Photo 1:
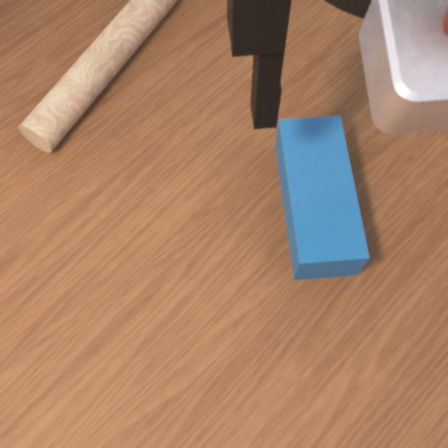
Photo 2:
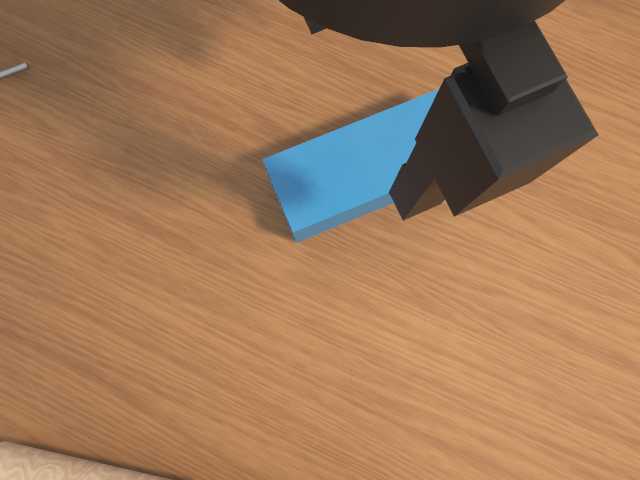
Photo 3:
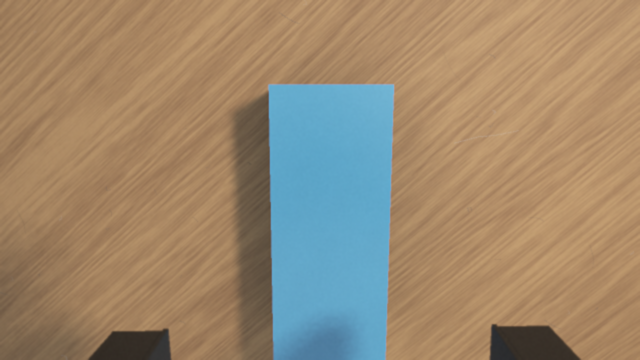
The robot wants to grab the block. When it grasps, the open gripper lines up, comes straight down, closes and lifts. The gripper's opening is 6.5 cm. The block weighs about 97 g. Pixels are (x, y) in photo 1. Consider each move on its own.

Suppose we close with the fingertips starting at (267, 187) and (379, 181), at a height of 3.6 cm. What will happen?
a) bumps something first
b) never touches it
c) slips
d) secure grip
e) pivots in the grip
b

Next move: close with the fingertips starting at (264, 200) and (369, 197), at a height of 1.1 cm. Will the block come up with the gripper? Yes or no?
Yes

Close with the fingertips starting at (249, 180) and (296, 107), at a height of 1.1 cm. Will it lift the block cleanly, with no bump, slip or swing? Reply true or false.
false
